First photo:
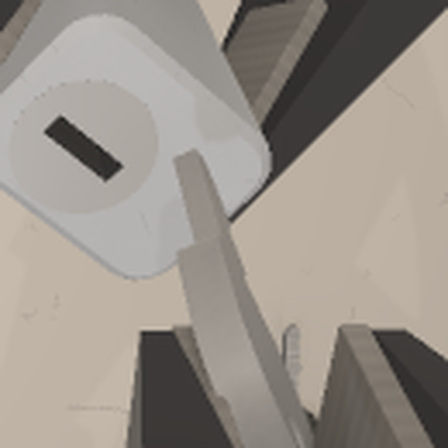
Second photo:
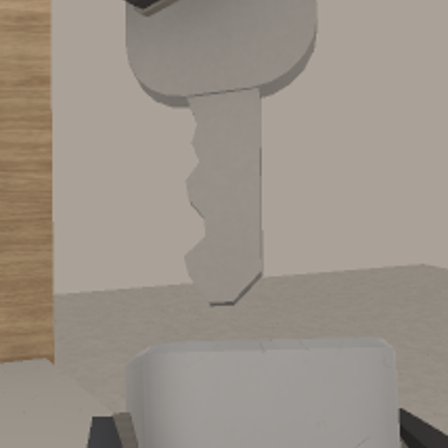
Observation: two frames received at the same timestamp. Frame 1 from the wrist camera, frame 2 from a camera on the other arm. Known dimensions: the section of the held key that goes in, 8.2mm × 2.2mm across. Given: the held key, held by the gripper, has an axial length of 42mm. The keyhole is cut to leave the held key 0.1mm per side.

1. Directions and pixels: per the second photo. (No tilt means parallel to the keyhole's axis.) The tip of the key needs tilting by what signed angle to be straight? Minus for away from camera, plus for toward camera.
-2°
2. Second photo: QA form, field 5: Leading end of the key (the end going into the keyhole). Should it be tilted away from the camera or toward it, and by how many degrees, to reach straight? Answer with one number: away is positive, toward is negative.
2°
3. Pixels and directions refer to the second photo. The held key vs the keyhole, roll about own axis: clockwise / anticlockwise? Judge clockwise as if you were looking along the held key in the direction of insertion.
clockwise
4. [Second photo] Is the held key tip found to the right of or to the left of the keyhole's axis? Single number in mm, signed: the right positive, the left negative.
-6
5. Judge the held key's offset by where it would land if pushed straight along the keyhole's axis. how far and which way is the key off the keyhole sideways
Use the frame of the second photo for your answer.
6 mm left
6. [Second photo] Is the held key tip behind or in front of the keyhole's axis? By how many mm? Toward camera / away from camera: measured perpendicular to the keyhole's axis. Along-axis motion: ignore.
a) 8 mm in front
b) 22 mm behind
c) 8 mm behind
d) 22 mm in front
a
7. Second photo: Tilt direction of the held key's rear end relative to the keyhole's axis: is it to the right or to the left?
right
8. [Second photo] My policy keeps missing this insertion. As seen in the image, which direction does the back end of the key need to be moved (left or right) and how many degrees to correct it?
Left, 2 degrees
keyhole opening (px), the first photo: [83, 148]
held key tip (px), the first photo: [197, 173]
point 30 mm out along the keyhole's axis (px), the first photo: [125, 334]
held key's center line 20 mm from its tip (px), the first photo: [231, 292]
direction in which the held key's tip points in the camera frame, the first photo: [0.02, -0.52, 0.86]
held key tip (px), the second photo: [221, 304]
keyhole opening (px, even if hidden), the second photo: [278, 349]
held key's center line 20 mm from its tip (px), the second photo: [220, 118]
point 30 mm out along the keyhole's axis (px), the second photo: [265, 89]
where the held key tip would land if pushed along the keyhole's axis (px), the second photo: [223, 345]
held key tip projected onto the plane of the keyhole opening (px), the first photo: [189, 152]
